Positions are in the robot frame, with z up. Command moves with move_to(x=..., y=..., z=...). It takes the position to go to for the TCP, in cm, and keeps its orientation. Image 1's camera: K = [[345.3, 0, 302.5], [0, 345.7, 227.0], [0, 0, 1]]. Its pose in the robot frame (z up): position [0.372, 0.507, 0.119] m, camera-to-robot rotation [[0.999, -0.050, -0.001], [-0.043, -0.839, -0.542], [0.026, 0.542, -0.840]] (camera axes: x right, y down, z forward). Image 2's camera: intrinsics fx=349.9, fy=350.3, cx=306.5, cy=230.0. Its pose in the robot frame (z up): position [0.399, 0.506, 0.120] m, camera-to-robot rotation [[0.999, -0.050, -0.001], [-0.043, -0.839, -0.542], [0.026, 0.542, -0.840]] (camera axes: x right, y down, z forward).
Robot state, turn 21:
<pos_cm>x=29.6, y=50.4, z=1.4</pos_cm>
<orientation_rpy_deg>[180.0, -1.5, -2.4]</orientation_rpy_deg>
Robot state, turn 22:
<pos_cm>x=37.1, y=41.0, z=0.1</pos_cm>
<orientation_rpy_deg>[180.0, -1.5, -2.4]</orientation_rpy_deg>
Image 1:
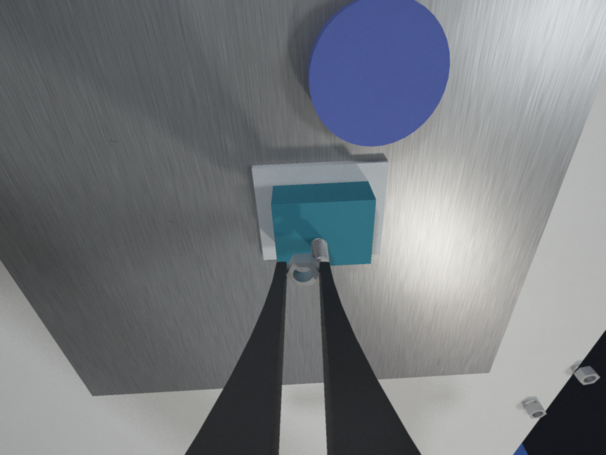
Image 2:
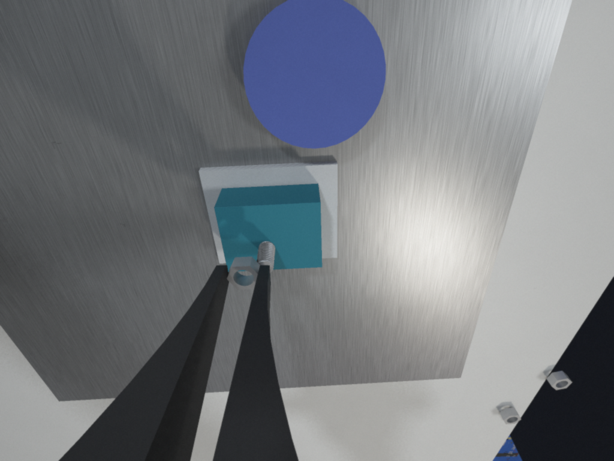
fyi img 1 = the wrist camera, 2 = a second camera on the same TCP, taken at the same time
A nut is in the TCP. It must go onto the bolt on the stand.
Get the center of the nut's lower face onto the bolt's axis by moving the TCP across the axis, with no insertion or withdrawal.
move_to(x=37.9, y=40.9, z=0.1)
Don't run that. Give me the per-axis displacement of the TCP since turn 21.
x=7.5, y=-9.4, z=-1.3
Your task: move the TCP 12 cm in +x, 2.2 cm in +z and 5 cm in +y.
move_to(x=49.1, y=46.0, z=2.3)
